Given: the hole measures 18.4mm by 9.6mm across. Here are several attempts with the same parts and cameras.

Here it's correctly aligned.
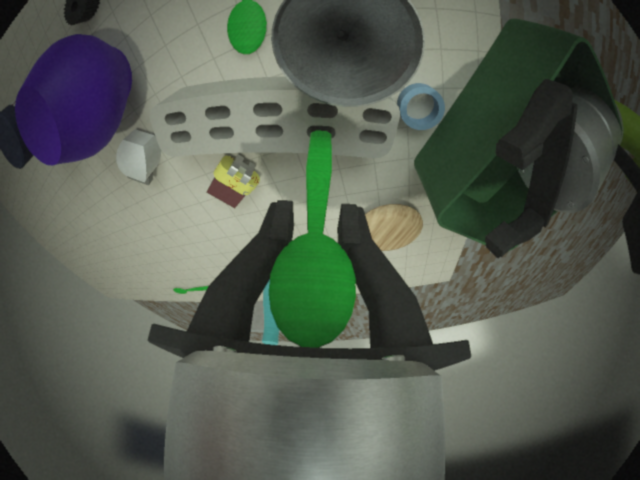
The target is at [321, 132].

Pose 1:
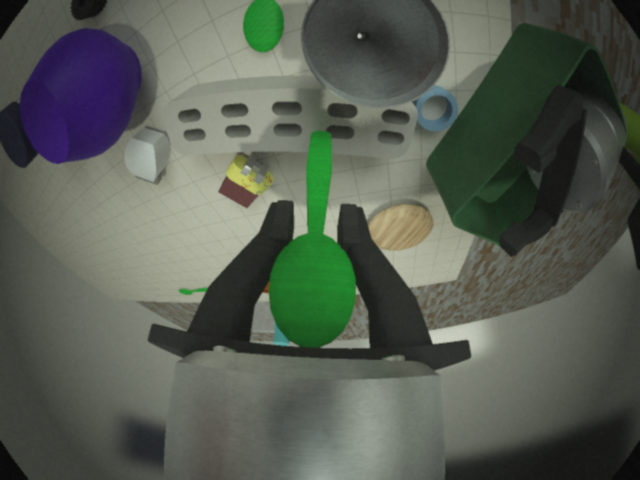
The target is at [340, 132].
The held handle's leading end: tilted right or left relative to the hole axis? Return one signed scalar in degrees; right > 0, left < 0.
0
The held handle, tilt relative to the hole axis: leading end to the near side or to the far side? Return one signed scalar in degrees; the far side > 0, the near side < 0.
0
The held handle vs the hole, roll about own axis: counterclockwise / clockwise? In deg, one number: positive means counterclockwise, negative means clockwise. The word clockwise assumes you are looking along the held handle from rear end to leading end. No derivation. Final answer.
-1
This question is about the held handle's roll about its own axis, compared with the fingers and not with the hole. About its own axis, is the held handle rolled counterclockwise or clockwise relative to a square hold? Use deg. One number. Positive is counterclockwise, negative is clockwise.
-1

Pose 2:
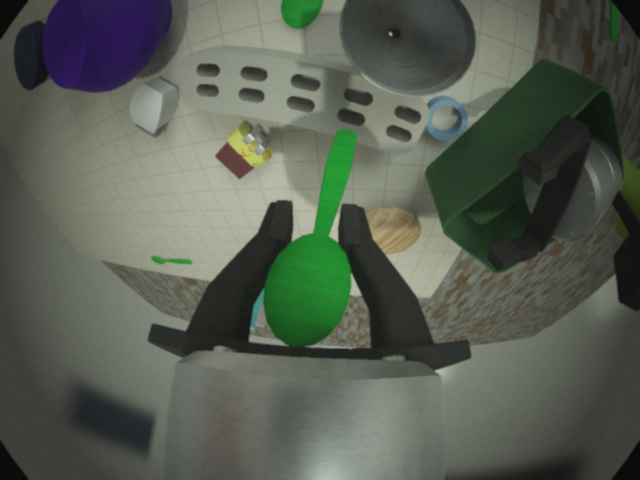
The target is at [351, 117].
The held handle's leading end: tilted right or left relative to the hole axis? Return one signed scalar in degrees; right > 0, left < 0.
+5
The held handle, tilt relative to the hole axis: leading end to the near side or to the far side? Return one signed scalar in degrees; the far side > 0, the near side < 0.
-3
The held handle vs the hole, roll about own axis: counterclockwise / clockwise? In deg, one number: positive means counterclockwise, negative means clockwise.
+10
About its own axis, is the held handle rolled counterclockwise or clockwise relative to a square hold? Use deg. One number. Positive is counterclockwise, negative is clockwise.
0

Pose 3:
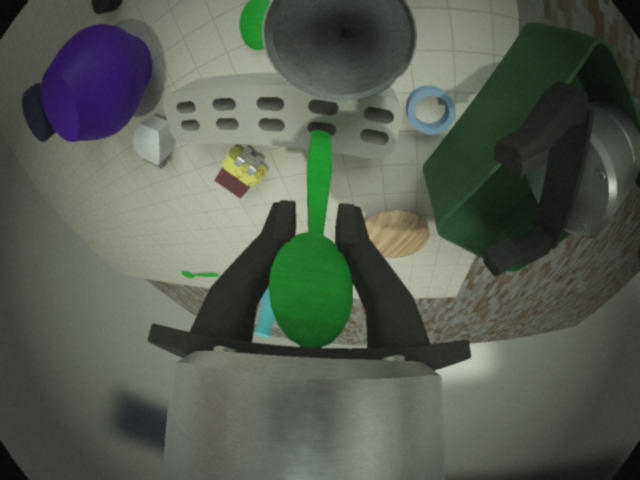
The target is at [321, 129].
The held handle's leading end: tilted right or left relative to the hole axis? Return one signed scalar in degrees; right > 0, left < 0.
-8
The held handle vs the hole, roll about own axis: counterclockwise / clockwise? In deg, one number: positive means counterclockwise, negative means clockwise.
-15
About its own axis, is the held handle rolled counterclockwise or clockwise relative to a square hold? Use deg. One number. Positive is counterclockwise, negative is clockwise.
-15

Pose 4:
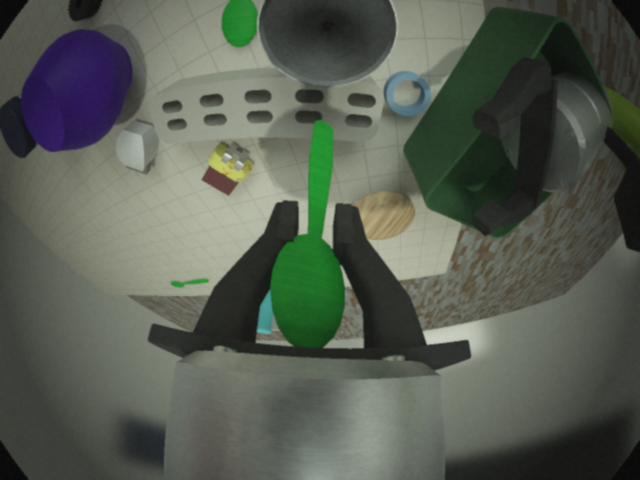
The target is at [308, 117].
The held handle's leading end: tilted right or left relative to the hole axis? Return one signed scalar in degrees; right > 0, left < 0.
+1
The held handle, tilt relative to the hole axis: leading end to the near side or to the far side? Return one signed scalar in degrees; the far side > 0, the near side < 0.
-5
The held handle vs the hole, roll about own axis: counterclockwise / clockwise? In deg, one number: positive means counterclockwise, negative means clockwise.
-28
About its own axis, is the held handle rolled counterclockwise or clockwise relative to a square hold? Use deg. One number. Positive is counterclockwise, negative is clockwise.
-28

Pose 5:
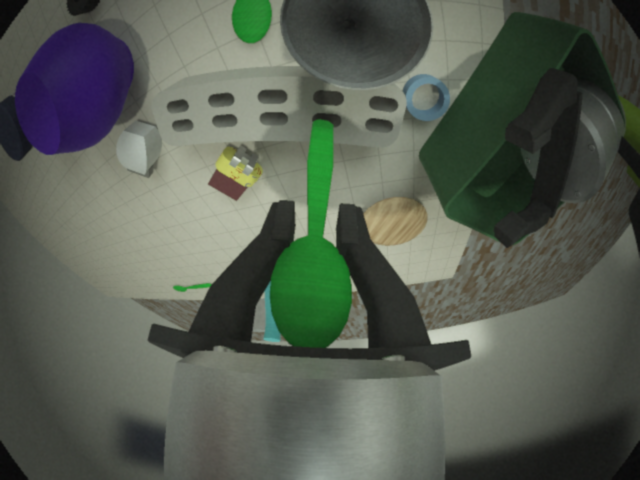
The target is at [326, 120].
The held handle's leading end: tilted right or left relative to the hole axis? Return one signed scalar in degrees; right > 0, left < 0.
+1
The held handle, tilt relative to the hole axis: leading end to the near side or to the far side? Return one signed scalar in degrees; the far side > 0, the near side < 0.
-6
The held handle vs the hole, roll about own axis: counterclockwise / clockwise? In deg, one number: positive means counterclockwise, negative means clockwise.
-9
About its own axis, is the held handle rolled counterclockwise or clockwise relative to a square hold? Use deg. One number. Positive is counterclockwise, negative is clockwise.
-9

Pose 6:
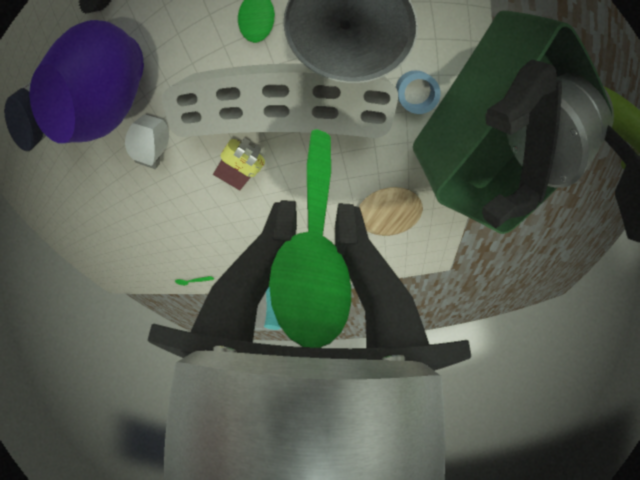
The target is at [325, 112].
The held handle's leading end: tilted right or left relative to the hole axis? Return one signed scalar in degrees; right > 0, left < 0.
0
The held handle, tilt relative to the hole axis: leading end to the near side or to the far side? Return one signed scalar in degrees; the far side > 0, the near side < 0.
0
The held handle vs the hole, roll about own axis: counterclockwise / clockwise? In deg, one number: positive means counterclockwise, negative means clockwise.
-19
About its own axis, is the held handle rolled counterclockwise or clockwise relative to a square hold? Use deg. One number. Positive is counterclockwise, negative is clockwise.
-19

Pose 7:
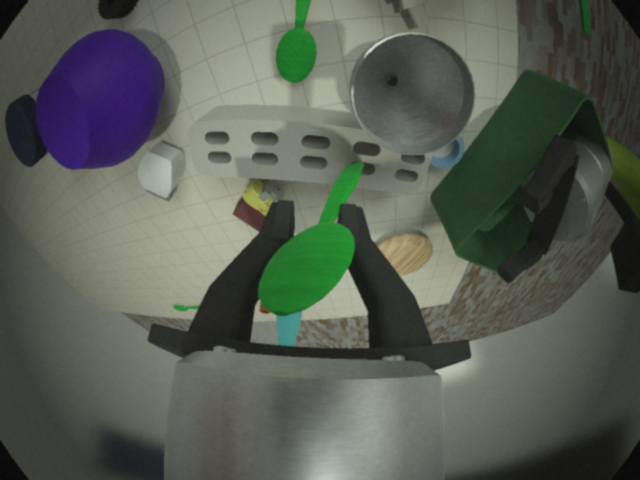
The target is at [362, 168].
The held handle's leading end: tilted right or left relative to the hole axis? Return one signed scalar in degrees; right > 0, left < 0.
+10
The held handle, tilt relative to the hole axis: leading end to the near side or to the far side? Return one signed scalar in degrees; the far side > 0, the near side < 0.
+16
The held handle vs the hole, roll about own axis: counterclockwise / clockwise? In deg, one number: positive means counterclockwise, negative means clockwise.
+27
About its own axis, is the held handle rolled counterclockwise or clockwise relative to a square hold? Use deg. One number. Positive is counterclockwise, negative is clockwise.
+22
